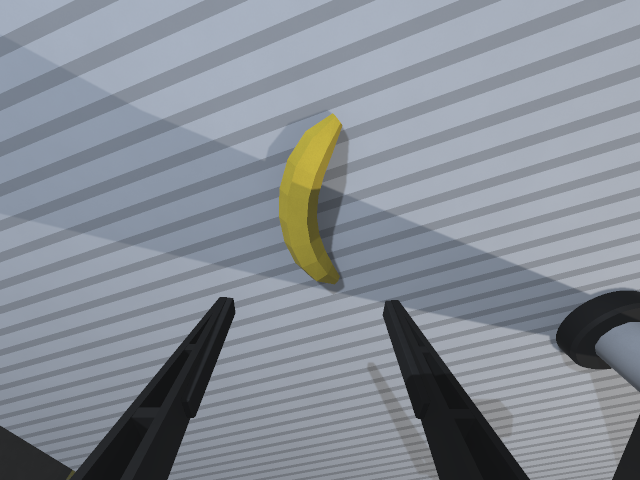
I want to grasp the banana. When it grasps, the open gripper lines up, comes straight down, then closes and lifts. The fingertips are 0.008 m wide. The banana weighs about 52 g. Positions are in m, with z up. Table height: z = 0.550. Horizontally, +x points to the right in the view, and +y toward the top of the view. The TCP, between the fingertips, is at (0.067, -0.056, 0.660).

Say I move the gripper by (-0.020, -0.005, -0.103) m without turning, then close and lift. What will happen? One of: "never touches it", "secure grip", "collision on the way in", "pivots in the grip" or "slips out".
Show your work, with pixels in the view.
Open fingertips: (246, 218) and (324, 220)
Their height above the table: 0.008 m
Way in: clear.
The fingers overlap it by 0.017 m from their tips.
Width at the pads: 0.028 m
Once gripped, the pads press on it head-on.
Weight: about 52 g
Center of mass: (307, 215), 0.008 m horizontally from the middle of where it's gripped
The pads can hold that.
Answer: secure grip

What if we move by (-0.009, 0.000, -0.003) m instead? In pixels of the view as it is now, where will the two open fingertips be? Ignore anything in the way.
(213, 300) and (359, 302)

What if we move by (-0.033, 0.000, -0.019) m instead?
(175, 278) and (305, 281)

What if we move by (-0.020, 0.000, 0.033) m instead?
(133, 384) and (343, 385)

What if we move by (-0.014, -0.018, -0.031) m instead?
(229, 292) and (340, 294)

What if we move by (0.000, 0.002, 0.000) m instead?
(234, 301) and (384, 304)

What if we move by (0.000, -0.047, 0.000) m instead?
(249, 380) and (372, 381)

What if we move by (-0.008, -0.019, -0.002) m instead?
(223, 336) and (359, 338)
